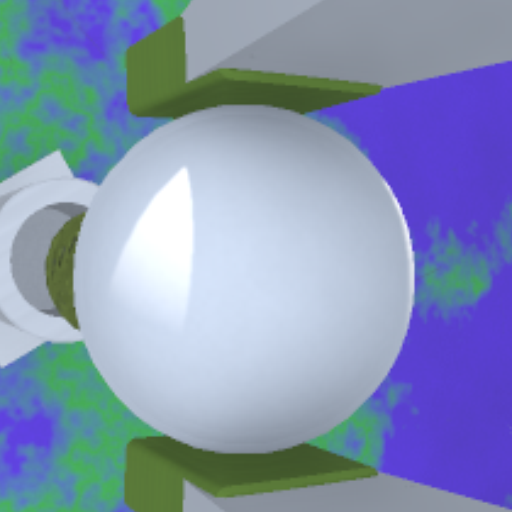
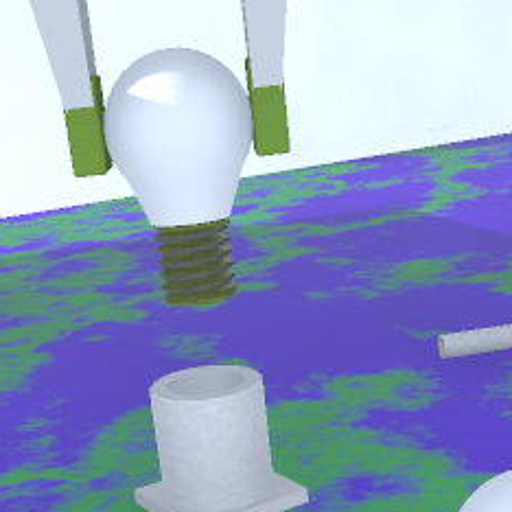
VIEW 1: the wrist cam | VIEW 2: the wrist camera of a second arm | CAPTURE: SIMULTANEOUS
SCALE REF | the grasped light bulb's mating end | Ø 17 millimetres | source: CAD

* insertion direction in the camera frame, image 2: [0.10, 0.92, 0.38]
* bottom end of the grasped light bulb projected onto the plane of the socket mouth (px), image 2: [211, 381]
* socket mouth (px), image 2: [205, 382]
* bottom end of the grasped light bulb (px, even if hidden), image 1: [104, 271]
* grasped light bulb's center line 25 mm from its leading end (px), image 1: [189, 276]

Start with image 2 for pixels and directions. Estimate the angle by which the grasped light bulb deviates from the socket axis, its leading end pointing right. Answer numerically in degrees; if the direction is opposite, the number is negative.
0.2
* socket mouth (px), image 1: [66, 260]
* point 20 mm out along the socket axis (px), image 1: [105, 261]

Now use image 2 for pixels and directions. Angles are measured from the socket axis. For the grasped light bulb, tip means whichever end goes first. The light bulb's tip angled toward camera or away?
toward

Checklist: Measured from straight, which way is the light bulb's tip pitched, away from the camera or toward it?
The tip is pitched 3.5° toward the camera.
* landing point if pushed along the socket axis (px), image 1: [67, 268]
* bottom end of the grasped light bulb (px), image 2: [200, 297]
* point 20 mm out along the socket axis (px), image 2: [194, 295]
